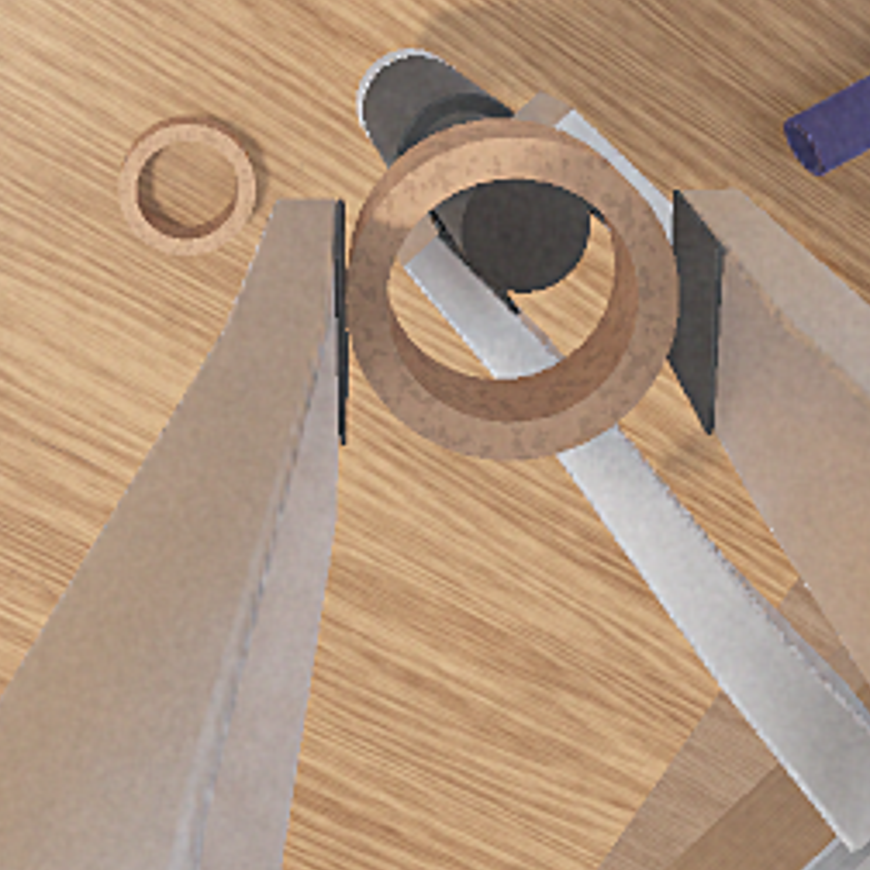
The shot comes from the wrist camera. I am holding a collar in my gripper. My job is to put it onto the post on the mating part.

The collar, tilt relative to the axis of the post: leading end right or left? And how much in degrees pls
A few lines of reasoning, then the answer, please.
Leading end at (500, 268)
10 mm back along its center line: (510, 295)
If it were straight, that would be at (520, 296)
The difference has a component of 9.5 px left
At about 9.18 px/mm, that's 9.5 / 9.18 = 1.0 mm
Its back end leans asin(1.0 / 10) = 6° that way, so its leading end points right
Answer: right, 6°
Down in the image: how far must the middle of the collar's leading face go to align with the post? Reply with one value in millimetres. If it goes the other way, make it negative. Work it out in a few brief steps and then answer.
Leading end at (500, 268), post at (526, 229)
Gap along the axis ≈ 11.7 mm
Pushed straight on, it lands at (480, 241)
Its miss has a component of 10.9 px down in the image
Scale that way ≈ 7.78 px/mm
Offset = 10.9 / 7.78 = 1.4 mm
Answer: -1.4
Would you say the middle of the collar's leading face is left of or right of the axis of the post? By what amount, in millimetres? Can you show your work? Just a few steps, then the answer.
Leading end at (500, 268), post at (526, 229)
Gap along the axis ≈ 11.7 mm
Pushed straight on, it lands at (480, 241)
Its miss has a component of 46.0 px left
Scale that way ≈ 7.83 px/mm
Offset = 46.0 / 7.83 = 5.9 mm
Answer: left, 5.9 mm
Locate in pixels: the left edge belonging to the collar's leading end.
(347, 269)
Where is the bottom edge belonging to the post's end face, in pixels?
(525, 293)
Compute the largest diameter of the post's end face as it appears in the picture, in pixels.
132 px
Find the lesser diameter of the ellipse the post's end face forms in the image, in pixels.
125 px
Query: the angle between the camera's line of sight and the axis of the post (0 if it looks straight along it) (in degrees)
20°
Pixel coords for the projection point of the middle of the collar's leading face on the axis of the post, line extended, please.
(550, 255)
